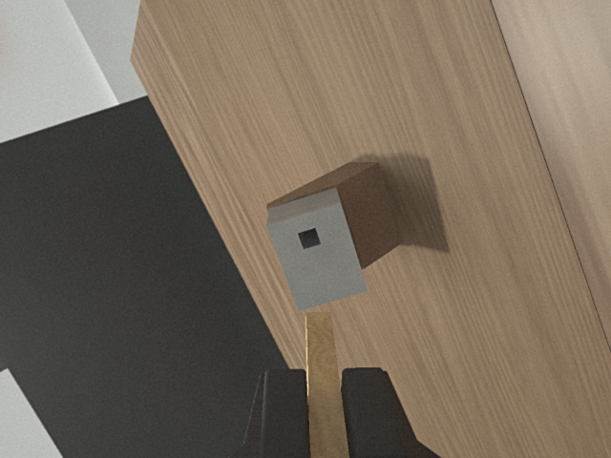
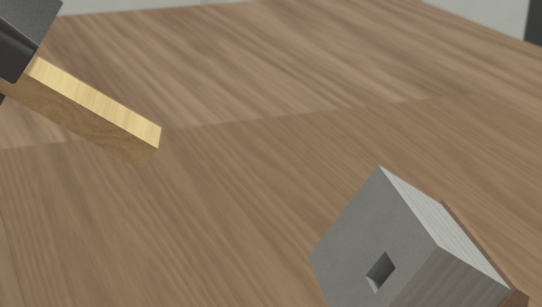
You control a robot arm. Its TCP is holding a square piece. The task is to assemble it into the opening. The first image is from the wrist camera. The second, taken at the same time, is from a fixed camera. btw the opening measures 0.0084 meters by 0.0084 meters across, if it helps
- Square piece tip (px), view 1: (318, 322)
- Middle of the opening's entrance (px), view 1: (309, 238)
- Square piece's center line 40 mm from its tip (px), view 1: (326, 429)
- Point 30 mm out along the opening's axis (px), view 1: (311, 268)
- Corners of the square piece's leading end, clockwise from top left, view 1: (306, 312), (331, 312), (330, 333), (306, 333)
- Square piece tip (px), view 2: (150, 148)
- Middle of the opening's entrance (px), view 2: (380, 272)
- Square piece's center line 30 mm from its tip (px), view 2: (27, 78)
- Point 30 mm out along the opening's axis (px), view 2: (285, 218)
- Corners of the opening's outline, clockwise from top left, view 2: (385, 250), (395, 268), (375, 293), (365, 275)
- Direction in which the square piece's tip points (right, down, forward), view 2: [0.79, 0.48, 0.38]
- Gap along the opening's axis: 67 mm
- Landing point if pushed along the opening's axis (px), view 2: (377, 276)
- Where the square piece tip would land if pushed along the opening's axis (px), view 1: (312, 237)
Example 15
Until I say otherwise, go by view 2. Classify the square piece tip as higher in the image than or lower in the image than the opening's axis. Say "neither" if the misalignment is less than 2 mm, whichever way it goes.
neither
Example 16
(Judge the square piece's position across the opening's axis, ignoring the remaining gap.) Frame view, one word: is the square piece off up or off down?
down
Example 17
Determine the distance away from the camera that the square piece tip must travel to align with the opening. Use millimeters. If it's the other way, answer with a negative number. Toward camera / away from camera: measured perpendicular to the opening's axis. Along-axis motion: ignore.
0
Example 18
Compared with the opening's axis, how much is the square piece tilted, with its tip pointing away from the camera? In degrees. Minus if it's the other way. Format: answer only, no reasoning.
0.0
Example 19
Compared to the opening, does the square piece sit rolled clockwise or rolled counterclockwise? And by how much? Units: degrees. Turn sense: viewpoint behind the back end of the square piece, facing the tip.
Clockwise, 18.5°
